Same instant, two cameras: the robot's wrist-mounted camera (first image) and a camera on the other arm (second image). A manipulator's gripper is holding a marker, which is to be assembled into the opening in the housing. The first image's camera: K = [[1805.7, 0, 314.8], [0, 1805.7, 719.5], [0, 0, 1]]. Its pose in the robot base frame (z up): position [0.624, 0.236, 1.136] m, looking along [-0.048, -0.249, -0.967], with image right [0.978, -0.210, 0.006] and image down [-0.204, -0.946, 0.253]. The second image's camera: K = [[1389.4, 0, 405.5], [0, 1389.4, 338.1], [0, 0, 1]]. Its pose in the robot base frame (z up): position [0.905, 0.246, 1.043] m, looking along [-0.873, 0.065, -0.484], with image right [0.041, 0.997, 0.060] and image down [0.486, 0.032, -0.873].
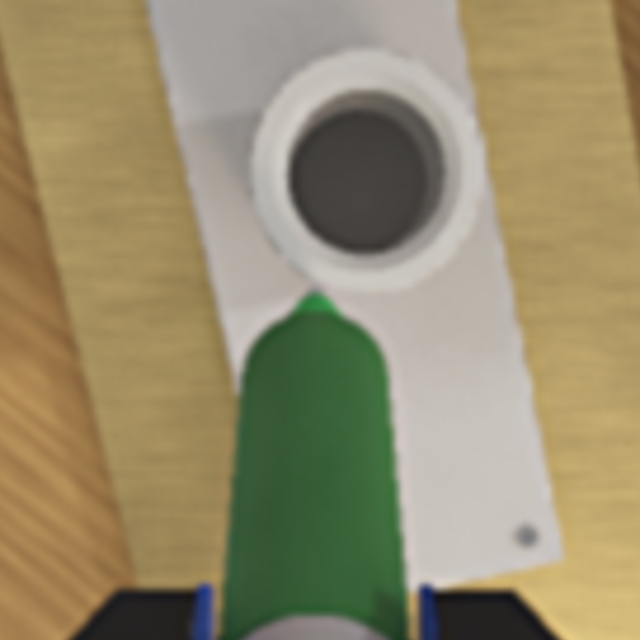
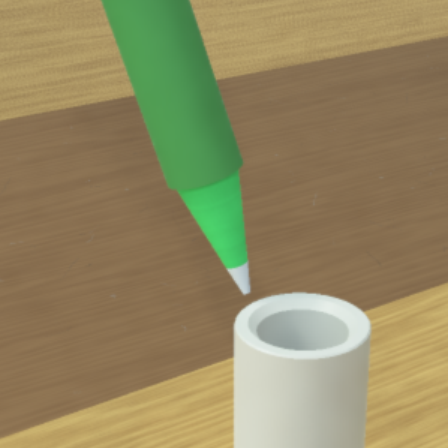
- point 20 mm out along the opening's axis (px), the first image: (372, 165)
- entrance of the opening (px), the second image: (303, 323)
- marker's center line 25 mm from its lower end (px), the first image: (315, 367)
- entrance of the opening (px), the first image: (366, 172)
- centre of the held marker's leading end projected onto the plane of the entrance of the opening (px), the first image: (315, 291)
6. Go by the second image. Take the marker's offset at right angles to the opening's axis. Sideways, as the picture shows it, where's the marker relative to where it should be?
Too far left
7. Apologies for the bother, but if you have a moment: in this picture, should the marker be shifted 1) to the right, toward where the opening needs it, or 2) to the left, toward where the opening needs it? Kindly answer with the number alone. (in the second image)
1
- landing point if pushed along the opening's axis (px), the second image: (246, 301)
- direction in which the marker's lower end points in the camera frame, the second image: [0.26, 0.87, 0.41]
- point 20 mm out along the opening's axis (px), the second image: (305, 241)
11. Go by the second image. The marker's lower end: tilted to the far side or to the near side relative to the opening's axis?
near side
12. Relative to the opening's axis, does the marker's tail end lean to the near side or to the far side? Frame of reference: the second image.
far side
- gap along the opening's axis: 0.0024 m
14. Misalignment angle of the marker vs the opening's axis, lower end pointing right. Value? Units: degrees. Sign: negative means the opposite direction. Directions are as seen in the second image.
+18
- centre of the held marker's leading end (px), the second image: (246, 292)
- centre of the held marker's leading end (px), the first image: (315, 291)
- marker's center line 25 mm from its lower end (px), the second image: (211, 191)
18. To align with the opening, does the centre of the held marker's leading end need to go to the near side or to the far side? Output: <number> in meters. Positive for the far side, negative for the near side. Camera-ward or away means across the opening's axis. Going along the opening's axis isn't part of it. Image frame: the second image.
-0.0099
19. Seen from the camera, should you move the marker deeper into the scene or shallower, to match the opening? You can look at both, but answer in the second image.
Shallower
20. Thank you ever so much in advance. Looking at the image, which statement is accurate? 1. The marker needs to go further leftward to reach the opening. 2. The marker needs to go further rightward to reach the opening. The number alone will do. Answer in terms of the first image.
2
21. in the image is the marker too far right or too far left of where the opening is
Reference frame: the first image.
too far left
